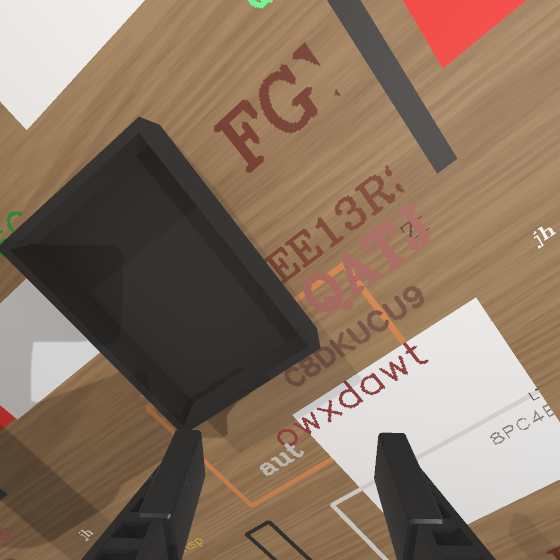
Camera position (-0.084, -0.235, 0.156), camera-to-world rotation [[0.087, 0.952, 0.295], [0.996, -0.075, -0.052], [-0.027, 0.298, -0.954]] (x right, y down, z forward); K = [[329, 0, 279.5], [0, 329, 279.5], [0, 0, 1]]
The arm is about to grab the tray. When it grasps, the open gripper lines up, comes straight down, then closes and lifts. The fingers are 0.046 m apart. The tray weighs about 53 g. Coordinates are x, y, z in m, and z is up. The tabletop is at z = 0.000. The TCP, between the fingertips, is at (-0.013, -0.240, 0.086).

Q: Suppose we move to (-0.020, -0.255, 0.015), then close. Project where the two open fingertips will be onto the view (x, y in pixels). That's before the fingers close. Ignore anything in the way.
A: (207, 323) and (305, 324)

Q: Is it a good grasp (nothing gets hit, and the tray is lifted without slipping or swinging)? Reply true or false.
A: false

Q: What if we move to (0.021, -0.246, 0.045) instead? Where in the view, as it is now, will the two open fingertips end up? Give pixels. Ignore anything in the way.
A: (228, 440) and (337, 442)

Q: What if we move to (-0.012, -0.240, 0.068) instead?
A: (218, 412) and (361, 414)

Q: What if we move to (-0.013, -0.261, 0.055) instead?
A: (169, 386) and (295, 388)
